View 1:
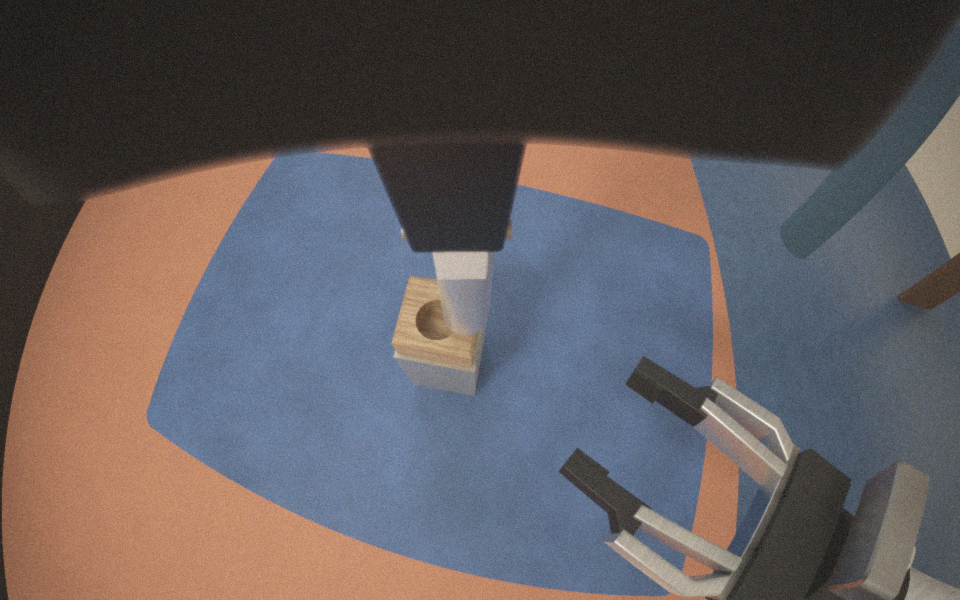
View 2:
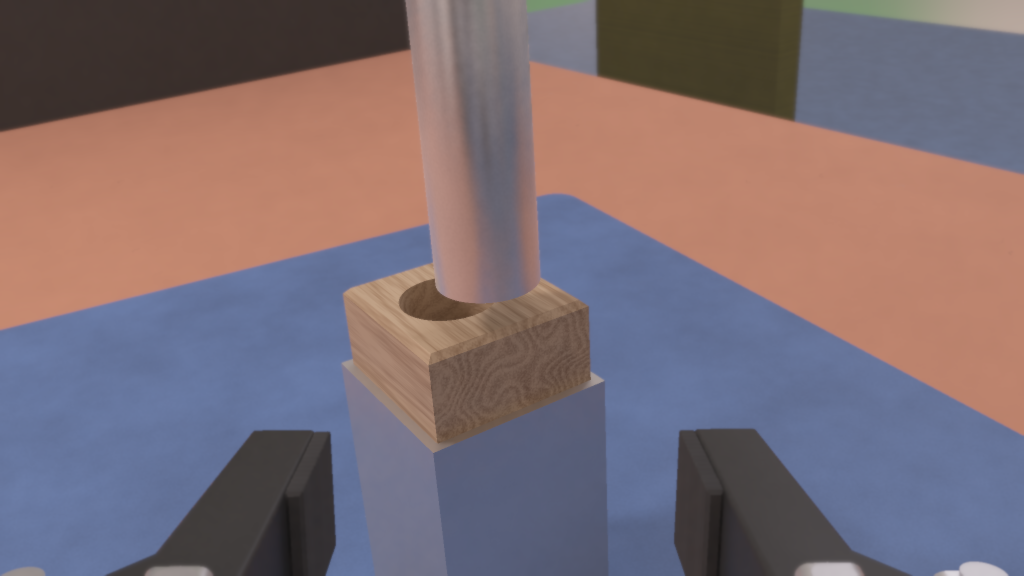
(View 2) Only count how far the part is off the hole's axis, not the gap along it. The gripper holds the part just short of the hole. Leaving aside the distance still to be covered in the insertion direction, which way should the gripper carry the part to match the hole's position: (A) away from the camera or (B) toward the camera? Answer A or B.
A
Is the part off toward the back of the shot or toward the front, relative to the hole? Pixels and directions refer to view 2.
Toward the front
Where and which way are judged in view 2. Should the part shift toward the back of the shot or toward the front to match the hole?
Toward the back
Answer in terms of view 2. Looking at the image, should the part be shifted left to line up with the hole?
Yes
